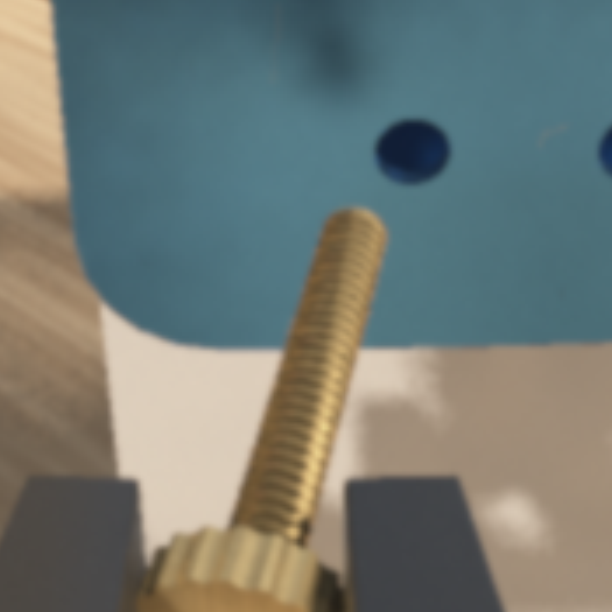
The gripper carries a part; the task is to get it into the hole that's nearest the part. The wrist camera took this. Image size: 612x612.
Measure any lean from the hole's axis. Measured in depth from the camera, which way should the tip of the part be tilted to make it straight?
Away from the camera
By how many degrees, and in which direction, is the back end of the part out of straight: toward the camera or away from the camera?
3°, away from the camera
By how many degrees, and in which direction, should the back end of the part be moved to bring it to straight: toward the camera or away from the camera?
3°, toward the camera
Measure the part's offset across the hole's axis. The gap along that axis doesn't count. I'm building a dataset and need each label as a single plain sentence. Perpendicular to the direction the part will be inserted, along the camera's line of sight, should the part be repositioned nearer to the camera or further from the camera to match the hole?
It should be repositioned further from the camera.
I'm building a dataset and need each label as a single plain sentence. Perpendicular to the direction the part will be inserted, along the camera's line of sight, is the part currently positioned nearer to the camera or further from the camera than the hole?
It is positioned nearer to the camera.
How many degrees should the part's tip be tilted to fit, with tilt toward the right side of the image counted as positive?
-13°
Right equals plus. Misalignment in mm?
-5.1 mm
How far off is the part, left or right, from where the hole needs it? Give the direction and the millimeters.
5.1 mm left
